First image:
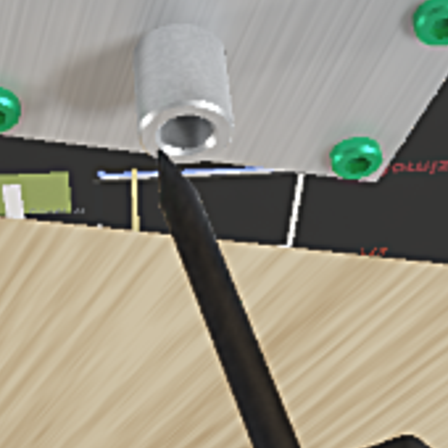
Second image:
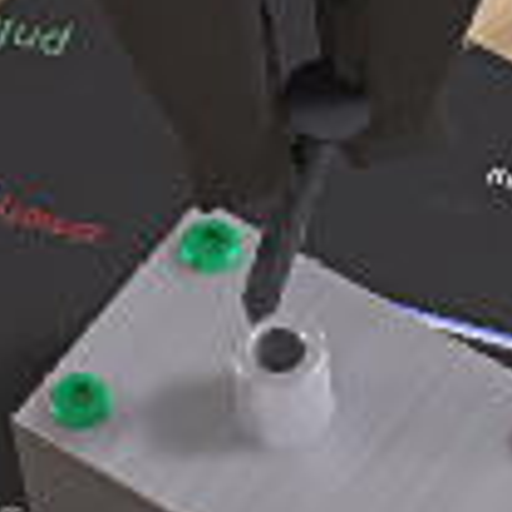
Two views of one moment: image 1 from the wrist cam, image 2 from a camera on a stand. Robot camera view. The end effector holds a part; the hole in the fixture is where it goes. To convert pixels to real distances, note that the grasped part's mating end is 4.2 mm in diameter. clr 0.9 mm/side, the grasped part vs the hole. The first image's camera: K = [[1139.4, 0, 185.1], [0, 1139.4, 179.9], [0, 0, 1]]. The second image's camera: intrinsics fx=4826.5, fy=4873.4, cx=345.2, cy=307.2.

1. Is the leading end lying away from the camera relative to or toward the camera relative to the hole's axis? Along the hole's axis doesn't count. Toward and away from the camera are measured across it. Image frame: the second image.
away
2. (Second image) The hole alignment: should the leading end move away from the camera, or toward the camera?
toward
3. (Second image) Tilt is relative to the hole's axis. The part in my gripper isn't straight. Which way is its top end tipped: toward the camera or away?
Toward the camera.
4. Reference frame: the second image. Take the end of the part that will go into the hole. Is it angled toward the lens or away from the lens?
Away from the lens
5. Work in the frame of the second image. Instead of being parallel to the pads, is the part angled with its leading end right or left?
left
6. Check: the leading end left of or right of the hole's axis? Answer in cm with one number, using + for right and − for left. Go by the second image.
-0.25
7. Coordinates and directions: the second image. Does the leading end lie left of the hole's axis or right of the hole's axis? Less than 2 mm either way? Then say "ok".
left
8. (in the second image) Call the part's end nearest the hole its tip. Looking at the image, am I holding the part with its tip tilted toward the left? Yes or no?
Yes
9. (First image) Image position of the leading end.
[159, 150]
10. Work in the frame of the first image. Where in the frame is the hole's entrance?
[186, 135]
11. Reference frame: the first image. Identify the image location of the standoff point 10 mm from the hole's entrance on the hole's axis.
[193, 209]
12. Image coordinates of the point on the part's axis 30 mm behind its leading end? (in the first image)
[259, 404]
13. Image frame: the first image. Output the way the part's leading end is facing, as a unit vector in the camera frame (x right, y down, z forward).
[-0.32, -0.80, 0.50]
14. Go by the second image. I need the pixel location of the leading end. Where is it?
[252, 323]
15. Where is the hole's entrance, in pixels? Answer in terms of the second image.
[278, 347]
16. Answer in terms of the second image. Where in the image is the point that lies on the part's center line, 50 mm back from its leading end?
[322, 118]
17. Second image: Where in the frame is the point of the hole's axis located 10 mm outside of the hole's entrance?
[272, 295]
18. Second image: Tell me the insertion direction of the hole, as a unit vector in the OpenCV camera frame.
[0.05, 0.57, 0.82]
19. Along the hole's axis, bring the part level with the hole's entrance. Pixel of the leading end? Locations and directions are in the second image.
[254, 335]
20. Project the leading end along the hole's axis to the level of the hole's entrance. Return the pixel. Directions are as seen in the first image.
[158, 133]
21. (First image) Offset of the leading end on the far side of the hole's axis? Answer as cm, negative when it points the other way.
-0.08
